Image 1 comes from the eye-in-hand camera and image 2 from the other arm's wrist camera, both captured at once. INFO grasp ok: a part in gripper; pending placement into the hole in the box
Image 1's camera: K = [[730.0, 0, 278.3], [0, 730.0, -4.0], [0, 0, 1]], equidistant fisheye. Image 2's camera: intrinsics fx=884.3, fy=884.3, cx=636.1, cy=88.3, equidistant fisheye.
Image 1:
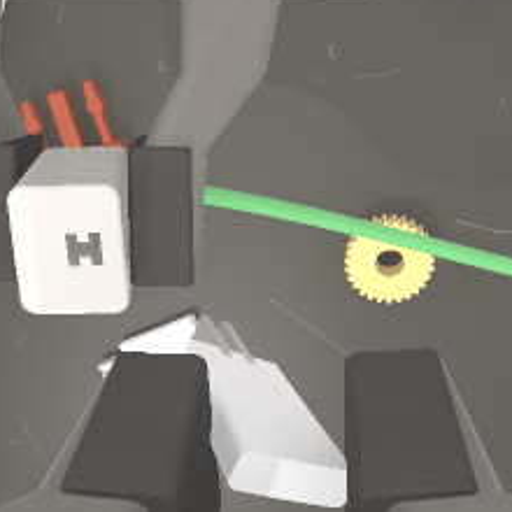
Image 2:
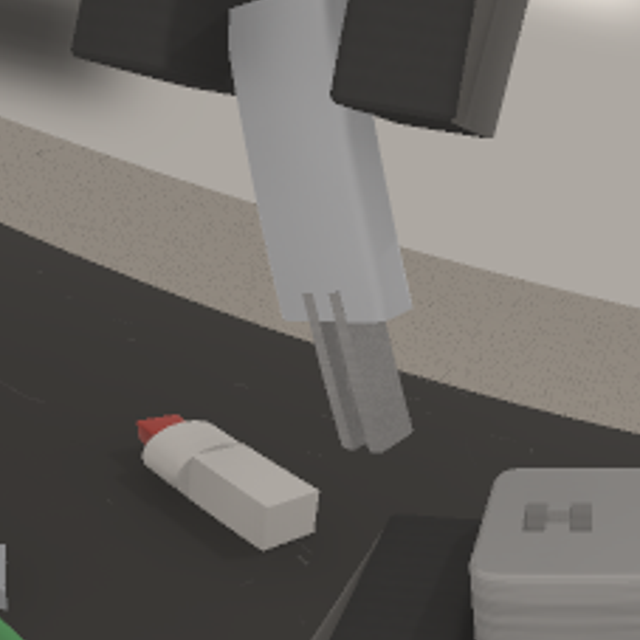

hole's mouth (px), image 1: (84, 249)
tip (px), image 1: (209, 332)
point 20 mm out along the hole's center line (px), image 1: (66, 300)
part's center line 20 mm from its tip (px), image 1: (238, 384)
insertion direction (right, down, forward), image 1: [-0.13, -0.02, 0.99]
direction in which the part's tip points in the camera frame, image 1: [-0.29, 0.05, 0.96]
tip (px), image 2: (378, 440)
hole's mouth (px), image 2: (558, 517)
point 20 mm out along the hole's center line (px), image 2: (551, 291)
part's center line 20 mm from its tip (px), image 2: (332, 257)
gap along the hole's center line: 0.8 mm
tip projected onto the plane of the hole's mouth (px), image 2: (378, 448)
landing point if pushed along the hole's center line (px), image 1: (209, 330)
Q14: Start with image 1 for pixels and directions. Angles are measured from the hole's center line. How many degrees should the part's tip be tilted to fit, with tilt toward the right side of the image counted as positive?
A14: 9°
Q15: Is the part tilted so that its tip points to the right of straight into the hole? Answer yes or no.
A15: no
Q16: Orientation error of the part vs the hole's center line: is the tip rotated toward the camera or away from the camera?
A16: away
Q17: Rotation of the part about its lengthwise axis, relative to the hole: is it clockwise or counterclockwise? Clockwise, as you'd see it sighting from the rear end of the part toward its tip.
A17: clockwise
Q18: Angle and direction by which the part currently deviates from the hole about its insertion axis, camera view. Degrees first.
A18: 27° clockwise
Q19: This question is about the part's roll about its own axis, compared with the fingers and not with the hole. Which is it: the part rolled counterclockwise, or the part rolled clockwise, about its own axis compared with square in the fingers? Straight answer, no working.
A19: clockwise
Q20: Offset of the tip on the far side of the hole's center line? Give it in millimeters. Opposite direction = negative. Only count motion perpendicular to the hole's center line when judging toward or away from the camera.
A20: +12.0
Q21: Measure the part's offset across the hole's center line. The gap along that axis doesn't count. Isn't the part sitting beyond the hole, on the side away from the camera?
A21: Yes
